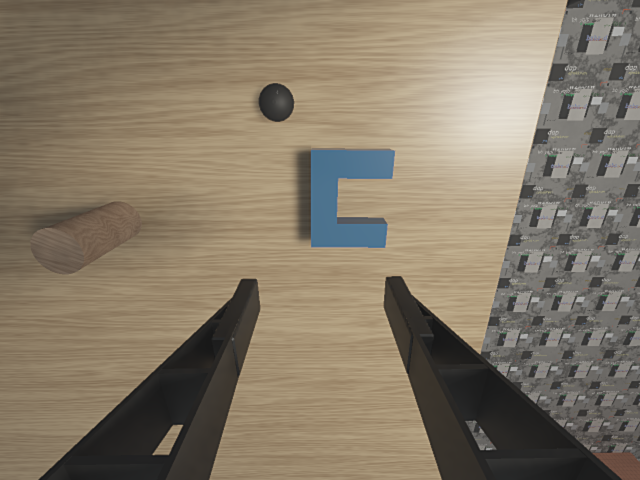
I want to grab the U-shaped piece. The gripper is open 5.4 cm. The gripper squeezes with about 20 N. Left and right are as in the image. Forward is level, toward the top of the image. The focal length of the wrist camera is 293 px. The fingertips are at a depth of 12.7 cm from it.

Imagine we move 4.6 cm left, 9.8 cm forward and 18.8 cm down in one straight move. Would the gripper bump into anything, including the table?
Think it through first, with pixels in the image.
Path of the gripper's tip: [321, 293] to [269, 88]
Height above the table: 17.9 cm to -0.9 cm
After 20.8 cm, a finger hits the table at [301, 101].
Answer: Yes.
